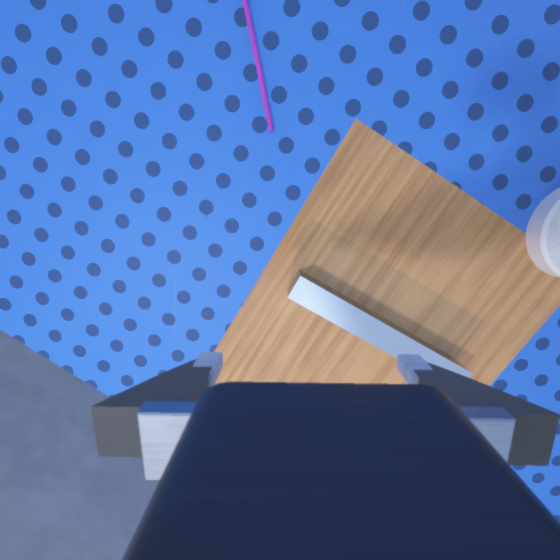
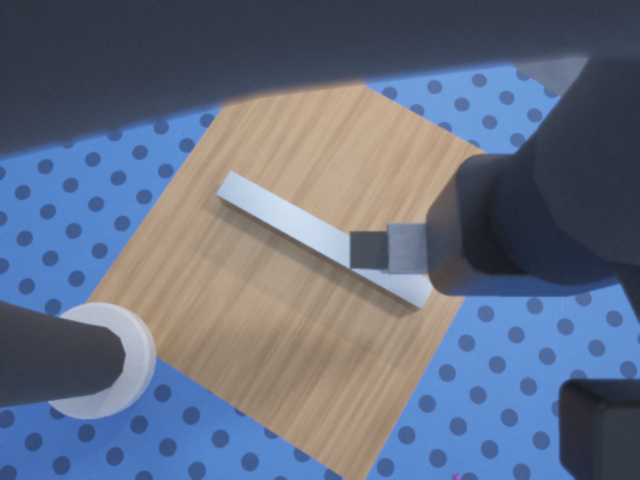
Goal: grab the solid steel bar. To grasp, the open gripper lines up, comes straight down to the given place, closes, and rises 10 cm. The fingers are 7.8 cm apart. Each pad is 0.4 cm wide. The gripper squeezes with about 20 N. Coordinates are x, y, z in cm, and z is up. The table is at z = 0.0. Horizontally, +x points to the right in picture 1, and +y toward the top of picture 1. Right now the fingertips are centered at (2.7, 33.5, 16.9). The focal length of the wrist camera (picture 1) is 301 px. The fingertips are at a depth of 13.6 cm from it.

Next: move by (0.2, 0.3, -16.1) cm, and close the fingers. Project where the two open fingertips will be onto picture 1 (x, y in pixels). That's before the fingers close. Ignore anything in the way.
(259, 276) and (339, 277)

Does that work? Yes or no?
No

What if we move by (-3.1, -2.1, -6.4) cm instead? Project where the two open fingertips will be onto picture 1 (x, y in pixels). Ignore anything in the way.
(198, 342) and (313, 343)

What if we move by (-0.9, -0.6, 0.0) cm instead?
(204, 371) and (376, 373)

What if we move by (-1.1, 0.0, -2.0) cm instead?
(210, 340) and (361, 341)

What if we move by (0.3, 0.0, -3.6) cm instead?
(240, 329) and (378, 330)
